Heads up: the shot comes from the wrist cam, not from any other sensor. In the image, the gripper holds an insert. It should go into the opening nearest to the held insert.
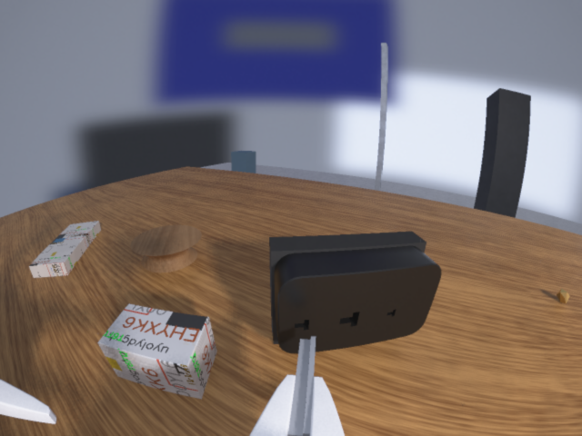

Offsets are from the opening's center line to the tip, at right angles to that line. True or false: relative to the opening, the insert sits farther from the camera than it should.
False
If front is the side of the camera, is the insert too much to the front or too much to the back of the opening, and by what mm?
Too much to the front, 3 mm.
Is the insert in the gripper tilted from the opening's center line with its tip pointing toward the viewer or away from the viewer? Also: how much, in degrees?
4 deg away
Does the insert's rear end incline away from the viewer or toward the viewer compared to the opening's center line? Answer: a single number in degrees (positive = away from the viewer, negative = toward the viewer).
-4
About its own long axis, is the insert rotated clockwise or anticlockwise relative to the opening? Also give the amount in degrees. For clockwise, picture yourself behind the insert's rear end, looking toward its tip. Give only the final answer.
0 deg
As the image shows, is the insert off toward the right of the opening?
Yes
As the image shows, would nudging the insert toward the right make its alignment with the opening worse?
Yes
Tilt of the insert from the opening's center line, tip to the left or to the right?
Right
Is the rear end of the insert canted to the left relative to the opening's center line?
Yes
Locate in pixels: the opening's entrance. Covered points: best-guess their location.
[301, 325]
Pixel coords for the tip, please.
[307, 341]
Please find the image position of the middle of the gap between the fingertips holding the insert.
[304, 379]
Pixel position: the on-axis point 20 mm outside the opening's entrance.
[308, 353]
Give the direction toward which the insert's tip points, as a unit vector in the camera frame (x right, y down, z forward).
[0.10, -0.31, 0.94]
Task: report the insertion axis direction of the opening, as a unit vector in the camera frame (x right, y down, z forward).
[-0.13, -0.34, 0.93]
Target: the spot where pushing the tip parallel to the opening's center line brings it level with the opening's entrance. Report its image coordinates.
[302, 320]
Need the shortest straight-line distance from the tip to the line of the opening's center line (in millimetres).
3
